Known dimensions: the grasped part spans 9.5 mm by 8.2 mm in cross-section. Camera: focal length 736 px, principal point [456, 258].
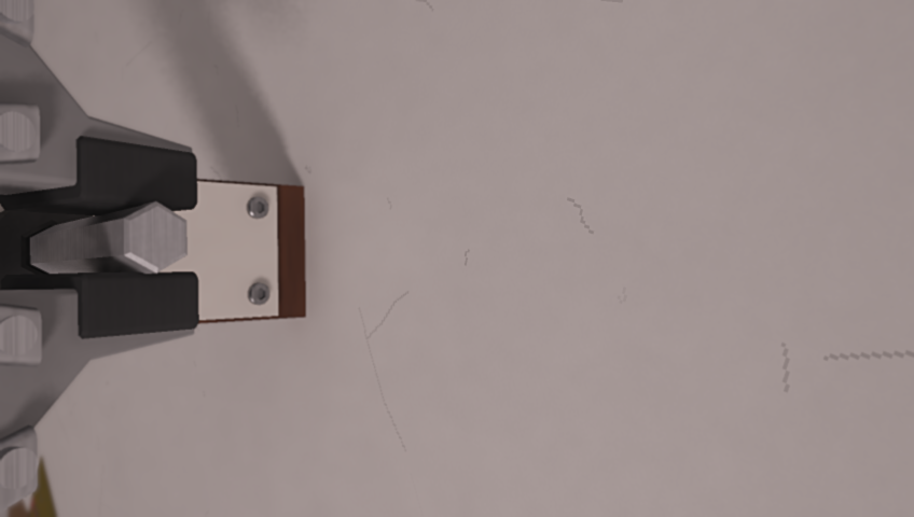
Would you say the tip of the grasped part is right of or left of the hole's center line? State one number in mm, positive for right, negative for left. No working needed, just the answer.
0.0
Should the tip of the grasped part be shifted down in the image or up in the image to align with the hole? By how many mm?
up, 0.1 mm
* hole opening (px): [52, 251]
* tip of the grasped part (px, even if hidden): [54, 251]
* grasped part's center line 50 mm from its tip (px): [150, 238]
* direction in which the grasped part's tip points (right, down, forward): [-0.67, 0.03, 0.75]
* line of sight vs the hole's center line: 13.0°
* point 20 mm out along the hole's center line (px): [82, 247]
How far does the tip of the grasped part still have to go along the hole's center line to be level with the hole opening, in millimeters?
Can't tell exactly from nearly end-on: probably 0 to 7 mm. A side view would settle it.
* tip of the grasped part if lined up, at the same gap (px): [55, 250]
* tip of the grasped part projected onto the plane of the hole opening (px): [51, 251]
